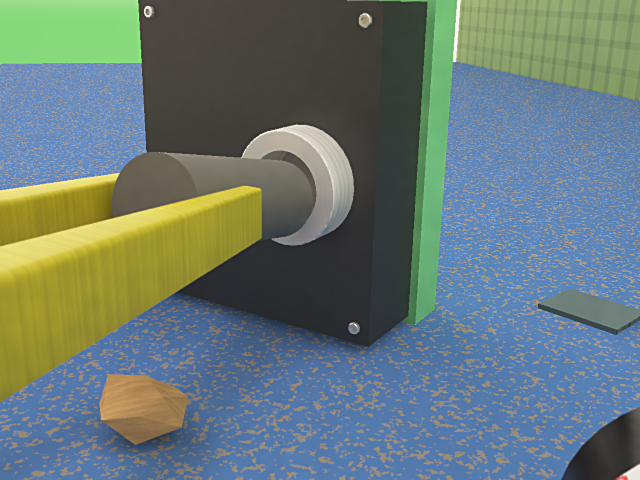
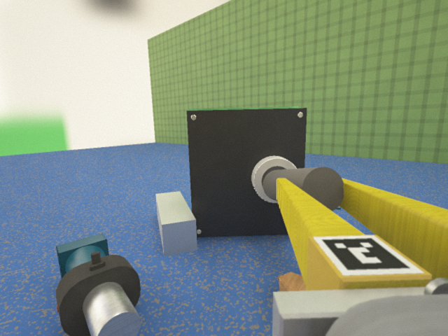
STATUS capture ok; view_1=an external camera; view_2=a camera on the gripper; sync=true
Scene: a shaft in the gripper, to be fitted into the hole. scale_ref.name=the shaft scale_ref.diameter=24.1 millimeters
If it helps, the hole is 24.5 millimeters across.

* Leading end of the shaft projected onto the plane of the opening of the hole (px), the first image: (283, 196)
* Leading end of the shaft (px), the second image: (277, 185)

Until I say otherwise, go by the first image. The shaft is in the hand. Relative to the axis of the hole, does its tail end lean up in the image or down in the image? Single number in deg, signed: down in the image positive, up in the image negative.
-8

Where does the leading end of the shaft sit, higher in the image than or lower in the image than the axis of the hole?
Lower

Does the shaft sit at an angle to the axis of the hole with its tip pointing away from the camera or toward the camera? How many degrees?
Away, 13 deg

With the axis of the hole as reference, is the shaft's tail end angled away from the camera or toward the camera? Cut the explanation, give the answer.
Toward
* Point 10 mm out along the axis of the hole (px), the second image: (279, 184)
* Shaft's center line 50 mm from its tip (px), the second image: (309, 188)

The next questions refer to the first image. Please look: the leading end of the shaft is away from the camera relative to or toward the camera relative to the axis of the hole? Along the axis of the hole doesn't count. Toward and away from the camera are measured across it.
Away

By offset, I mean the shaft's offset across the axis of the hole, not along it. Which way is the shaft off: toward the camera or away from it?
Away from the camera, 1.2 mm.
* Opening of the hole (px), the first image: (283, 188)
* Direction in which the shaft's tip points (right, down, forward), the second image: [-0.15, 0.03, 0.99]
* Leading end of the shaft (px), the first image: (277, 199)
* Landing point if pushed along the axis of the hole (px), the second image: (276, 184)
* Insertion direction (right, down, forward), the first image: [0.53, -0.26, 0.81]
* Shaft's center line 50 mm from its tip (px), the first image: (189, 202)
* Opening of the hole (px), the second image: (276, 181)
